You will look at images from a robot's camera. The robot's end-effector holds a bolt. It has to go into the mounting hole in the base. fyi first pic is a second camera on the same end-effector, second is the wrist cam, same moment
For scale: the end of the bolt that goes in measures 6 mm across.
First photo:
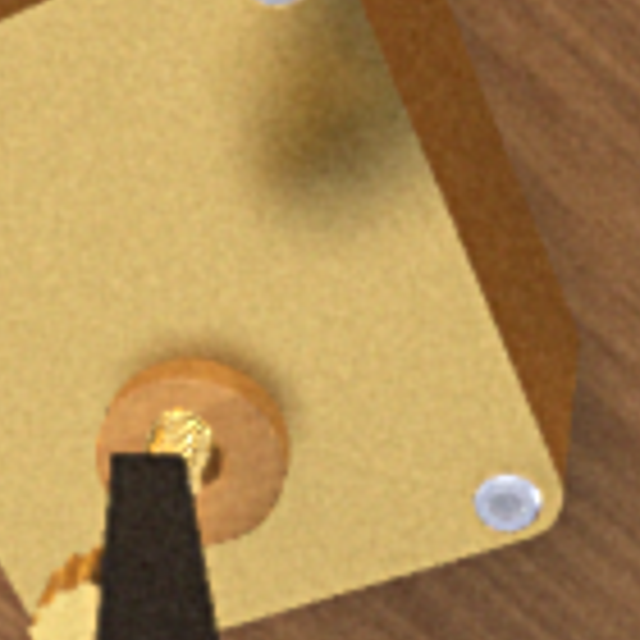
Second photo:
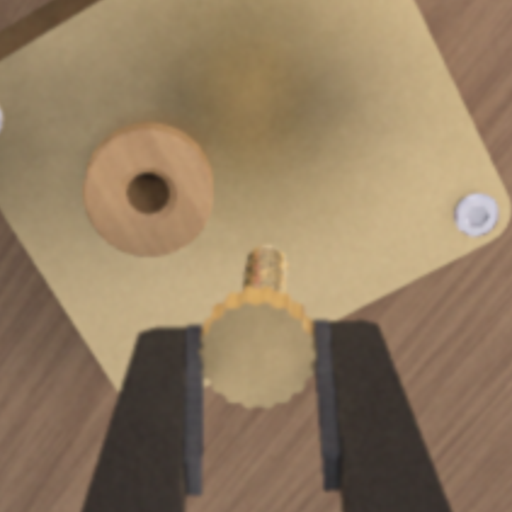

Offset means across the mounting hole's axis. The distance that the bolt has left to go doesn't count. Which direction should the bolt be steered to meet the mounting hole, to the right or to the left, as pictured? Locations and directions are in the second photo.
It should be steered to the left.
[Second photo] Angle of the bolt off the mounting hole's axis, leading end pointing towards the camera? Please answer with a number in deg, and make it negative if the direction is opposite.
1
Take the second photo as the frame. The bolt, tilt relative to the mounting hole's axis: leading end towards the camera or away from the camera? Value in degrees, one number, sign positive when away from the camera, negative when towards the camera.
-1
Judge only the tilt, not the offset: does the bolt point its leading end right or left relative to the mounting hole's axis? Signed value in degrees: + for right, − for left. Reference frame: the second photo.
3
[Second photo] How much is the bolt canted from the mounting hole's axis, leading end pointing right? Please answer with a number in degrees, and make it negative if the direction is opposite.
3
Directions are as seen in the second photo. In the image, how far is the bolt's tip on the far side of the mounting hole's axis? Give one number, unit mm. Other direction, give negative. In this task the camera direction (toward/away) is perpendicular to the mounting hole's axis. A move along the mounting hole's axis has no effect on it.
1.3
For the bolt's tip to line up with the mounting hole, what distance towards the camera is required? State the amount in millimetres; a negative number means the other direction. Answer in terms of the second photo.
1.3
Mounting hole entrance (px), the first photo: (189, 466)
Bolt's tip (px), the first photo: (181, 435)
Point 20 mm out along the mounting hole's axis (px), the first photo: (153, 571)
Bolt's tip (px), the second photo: (266, 263)
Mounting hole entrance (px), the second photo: (147, 195)
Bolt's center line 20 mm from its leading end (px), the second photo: (261, 318)
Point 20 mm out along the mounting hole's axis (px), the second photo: (140, 239)
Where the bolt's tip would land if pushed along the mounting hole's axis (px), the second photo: (264, 210)
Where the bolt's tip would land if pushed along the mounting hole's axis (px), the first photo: (224, 313)
